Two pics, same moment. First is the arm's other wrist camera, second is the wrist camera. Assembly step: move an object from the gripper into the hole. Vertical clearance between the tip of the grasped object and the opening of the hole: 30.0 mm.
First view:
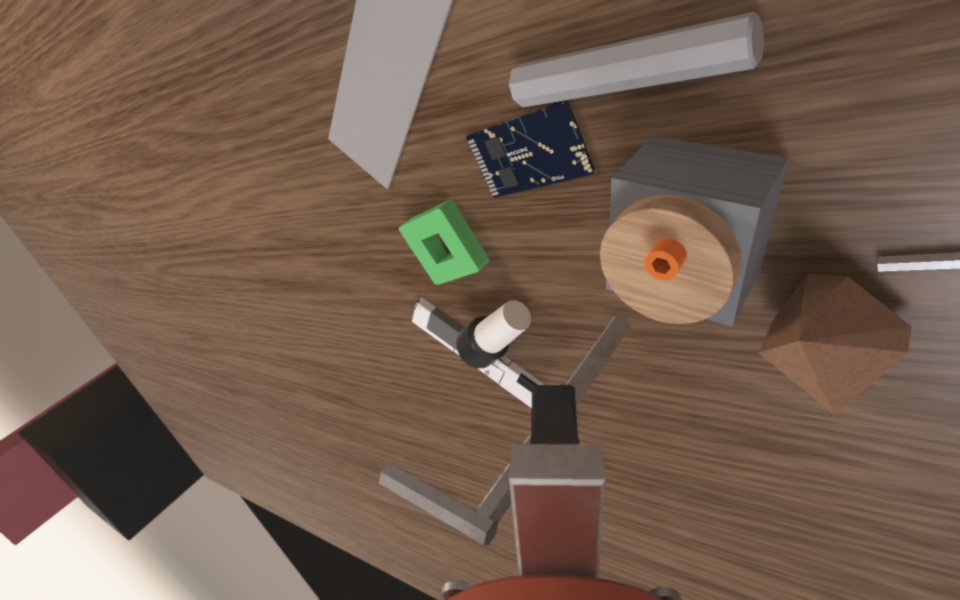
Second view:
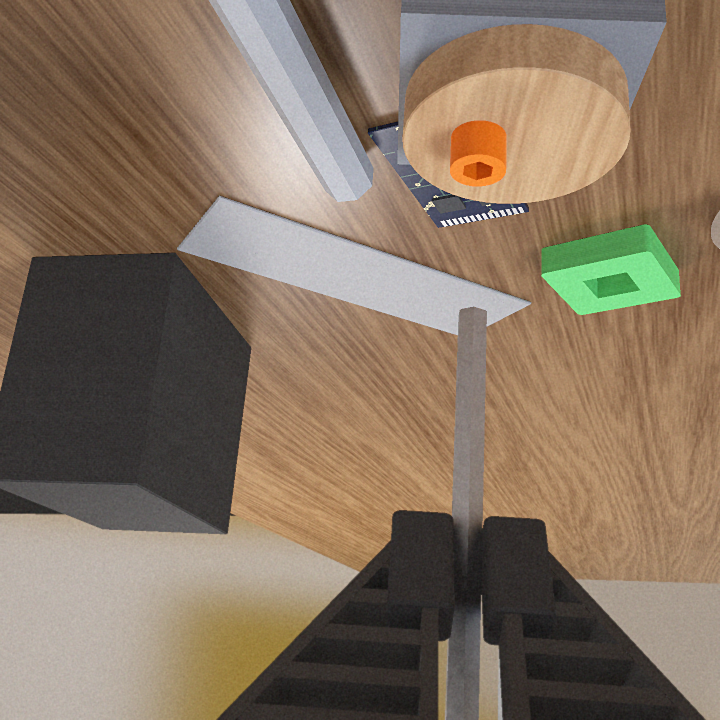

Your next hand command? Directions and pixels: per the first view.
It's lined up and straight, so slide it straight in.
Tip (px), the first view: (622, 321)
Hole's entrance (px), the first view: (661, 265)
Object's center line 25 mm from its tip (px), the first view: (581, 380)
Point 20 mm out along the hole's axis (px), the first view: (635, 302)
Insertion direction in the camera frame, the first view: [0.55, -0.56, 0.62]
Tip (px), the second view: (472, 312)
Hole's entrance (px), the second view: (477, 171)
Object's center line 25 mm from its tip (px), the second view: (469, 446)
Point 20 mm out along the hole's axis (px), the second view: (475, 263)
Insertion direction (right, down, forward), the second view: [0.07, -0.93, 0.36]
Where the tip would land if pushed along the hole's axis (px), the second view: (476, 170)
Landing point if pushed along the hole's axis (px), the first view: (661, 265)
